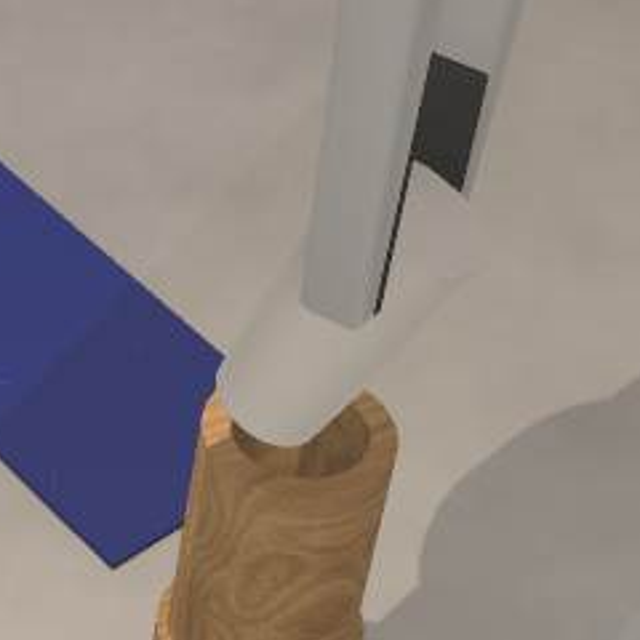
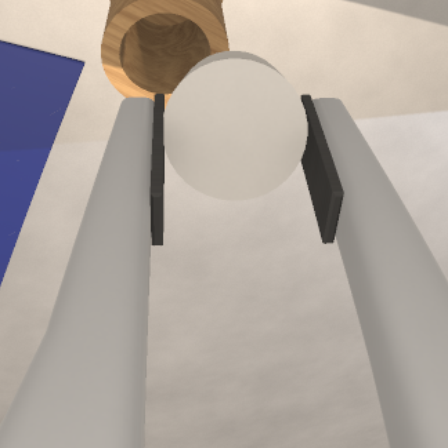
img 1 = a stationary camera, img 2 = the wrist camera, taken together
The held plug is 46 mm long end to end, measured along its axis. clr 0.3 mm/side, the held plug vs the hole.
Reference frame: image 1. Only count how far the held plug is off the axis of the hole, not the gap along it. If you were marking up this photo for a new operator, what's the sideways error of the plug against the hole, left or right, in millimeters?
Left, 6 mm
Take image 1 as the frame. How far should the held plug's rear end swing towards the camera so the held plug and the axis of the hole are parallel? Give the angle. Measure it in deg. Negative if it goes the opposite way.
-3
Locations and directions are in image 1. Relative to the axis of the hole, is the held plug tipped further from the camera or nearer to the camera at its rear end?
nearer
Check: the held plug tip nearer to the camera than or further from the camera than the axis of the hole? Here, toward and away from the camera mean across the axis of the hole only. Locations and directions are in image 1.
nearer
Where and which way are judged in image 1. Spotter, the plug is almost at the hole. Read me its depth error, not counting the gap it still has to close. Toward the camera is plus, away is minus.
+15 mm
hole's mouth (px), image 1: (300, 430)
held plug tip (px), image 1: (268, 399)
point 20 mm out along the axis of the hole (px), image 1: (319, 340)
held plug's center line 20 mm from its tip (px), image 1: (331, 321)
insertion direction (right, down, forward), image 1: [-0.23, 0.83, 0.51]
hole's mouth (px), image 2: (165, 54)
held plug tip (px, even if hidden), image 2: (232, 91)
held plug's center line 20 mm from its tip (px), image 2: (233, 105)
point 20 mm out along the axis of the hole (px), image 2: (164, 92)
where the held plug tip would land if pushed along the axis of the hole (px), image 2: (227, 56)
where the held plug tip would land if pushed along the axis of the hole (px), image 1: (252, 483)
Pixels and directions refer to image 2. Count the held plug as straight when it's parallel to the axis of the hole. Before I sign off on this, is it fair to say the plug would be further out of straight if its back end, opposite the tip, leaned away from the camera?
No
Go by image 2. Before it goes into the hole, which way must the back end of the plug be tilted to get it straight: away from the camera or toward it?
The back end must be tilted 21° away from the camera.
